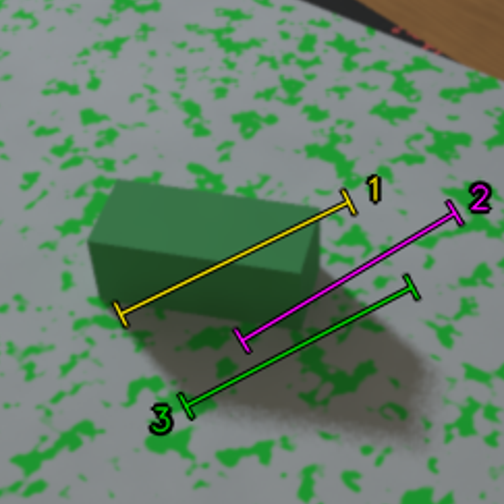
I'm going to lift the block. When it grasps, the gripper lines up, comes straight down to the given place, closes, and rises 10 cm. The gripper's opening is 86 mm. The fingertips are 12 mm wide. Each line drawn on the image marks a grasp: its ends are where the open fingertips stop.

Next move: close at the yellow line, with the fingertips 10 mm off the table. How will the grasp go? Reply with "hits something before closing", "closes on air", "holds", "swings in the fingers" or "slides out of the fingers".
holds
